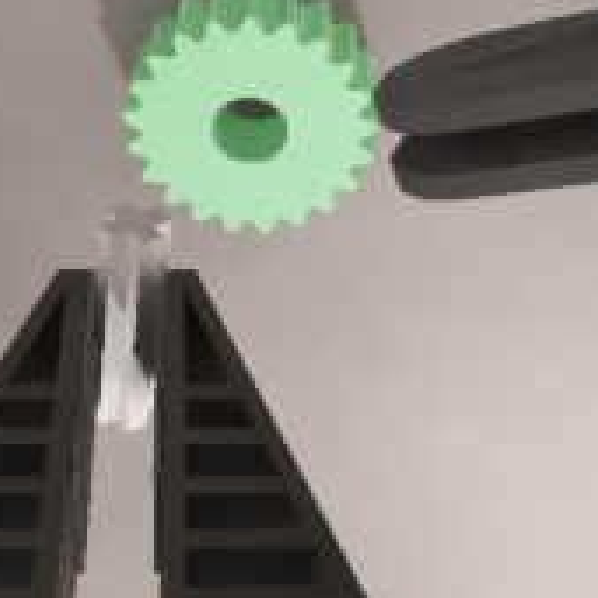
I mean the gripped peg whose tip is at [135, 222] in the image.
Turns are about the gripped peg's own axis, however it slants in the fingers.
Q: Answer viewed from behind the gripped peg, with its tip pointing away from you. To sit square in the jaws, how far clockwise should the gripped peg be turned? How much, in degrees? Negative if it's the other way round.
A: -31

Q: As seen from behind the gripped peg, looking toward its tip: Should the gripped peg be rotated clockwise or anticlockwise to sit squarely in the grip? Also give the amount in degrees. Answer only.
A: Anticlockwise, 31°

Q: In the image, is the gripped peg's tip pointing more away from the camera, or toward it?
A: Toward

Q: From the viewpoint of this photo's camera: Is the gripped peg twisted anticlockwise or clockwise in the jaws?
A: Anticlockwise

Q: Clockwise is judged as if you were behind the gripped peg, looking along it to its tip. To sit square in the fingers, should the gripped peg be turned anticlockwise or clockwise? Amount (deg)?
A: Anticlockwise, 31°
